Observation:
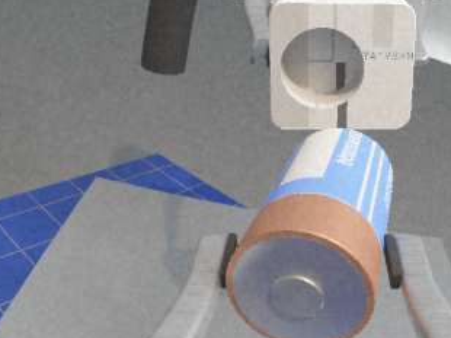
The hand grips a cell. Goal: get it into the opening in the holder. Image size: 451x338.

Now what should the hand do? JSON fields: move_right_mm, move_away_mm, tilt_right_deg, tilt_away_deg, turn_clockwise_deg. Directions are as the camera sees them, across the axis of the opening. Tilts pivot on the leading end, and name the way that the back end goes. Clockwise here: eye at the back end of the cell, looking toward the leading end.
{"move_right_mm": -3.1, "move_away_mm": -18.1, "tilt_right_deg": 11, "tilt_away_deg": 5, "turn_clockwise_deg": 0}
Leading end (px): (340, 177)
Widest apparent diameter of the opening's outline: 85 px
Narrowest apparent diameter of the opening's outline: 80 px
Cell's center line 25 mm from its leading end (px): (326, 215)
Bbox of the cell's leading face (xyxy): [289, 127, 393, 222]
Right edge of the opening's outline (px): (364, 65)
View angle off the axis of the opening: 18°
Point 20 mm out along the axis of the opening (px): (323, 85)
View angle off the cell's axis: 26°
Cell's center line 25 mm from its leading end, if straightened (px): (344, 221)
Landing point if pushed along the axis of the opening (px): (333, 111)
